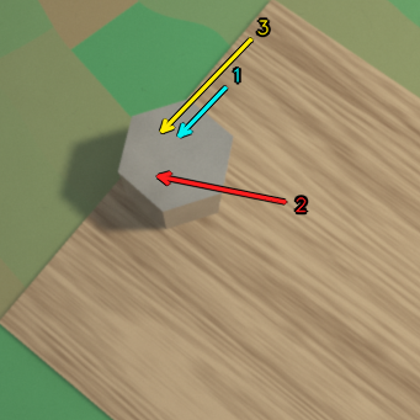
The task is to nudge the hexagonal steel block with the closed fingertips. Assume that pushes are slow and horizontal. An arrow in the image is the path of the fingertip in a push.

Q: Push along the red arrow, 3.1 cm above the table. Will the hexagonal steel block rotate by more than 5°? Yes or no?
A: Yes
